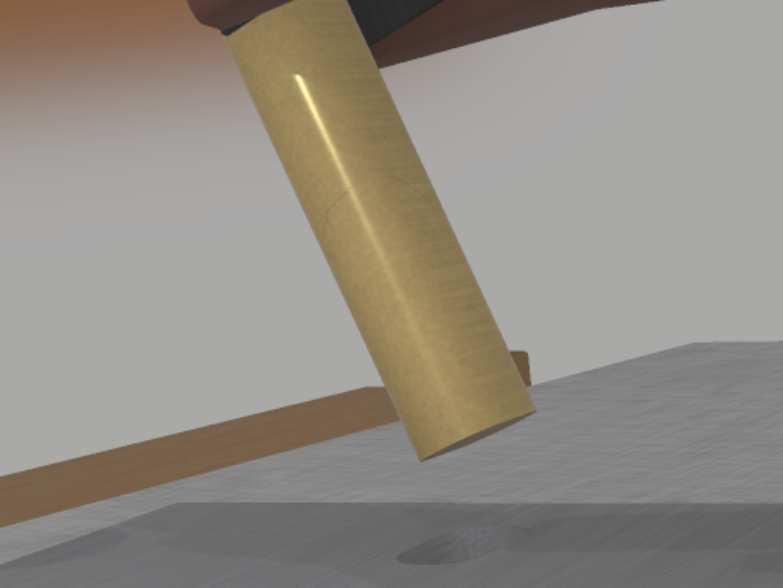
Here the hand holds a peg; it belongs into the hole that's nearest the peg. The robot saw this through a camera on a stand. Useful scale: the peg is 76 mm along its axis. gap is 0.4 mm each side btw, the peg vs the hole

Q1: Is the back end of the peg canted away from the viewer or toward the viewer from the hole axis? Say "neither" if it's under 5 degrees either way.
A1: Away
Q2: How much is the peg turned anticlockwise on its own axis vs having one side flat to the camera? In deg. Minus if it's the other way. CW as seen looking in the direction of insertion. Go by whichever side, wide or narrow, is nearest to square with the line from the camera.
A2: -30
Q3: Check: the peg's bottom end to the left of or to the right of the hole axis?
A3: Right
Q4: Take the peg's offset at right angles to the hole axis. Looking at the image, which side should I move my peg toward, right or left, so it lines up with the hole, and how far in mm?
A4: Left, 2.8 mm
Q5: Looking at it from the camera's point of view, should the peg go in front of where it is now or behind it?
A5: front
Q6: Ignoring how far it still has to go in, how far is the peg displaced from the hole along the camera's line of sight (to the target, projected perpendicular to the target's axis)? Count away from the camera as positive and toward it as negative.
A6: +4.5 mm
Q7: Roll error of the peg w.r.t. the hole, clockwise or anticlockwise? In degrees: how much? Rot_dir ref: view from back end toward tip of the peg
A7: 1 degree anticlockwise
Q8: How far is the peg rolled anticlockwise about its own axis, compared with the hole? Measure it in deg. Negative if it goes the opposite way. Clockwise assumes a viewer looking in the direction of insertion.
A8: +1
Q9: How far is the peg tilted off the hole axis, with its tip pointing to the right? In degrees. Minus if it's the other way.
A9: +19
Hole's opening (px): [464, 544]
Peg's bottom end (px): [479, 436]
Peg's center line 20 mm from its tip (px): [399, 264]
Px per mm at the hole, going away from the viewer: 2.0
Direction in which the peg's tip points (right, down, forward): [0.42, 0.91, 0.01]
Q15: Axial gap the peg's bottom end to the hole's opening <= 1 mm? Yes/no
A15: No
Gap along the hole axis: 10.5 mm
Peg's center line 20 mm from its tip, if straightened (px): [459, 245]
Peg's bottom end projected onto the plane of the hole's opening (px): [489, 532]
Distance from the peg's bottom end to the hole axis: 5.3 mm
